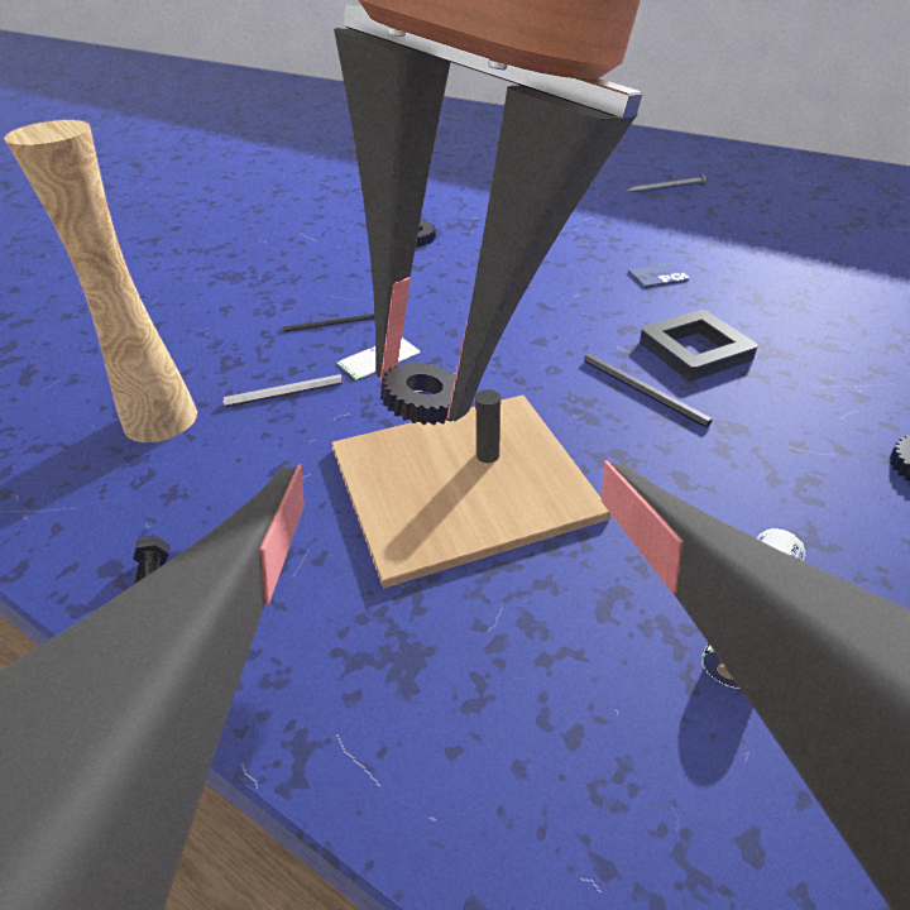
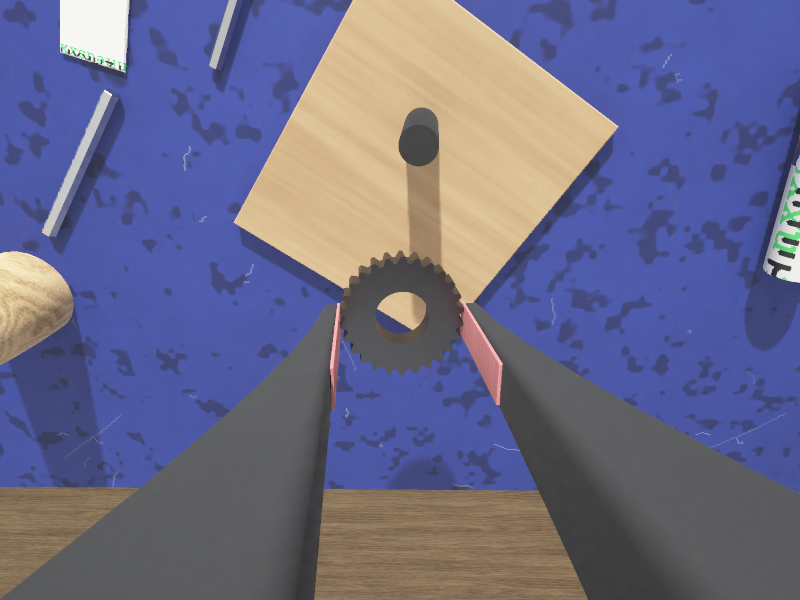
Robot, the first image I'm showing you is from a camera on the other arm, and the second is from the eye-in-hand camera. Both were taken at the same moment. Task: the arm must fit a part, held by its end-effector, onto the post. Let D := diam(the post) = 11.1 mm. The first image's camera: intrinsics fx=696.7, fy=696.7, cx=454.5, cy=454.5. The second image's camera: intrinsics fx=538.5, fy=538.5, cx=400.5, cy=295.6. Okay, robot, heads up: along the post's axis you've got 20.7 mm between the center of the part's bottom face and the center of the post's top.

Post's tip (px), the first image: (488, 397)
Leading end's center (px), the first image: (421, 400)
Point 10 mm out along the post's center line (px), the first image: (488, 378)
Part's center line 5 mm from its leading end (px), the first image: (423, 389)
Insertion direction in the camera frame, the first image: [0.03, 0.75, 0.66]
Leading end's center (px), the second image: (400, 308)
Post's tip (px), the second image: (418, 145)
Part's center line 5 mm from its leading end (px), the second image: (401, 314)
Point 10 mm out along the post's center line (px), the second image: (417, 153)
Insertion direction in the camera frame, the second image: [0.06, -0.45, 0.89]
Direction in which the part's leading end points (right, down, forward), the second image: [-0.08, -0.29, 0.95]
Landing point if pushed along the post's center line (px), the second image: (404, 277)
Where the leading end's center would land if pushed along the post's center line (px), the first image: (425, 441)

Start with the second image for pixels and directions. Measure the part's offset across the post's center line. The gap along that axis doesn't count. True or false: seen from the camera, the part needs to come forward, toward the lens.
True

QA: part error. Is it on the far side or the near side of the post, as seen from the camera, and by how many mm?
Far side, 39.5 mm

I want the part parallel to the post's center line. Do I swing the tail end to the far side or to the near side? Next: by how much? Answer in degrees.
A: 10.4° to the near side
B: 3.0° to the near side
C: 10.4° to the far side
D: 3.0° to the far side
C

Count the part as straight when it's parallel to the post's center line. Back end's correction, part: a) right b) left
b

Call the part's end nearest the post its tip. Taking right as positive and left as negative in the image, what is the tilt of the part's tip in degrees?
-6.4°
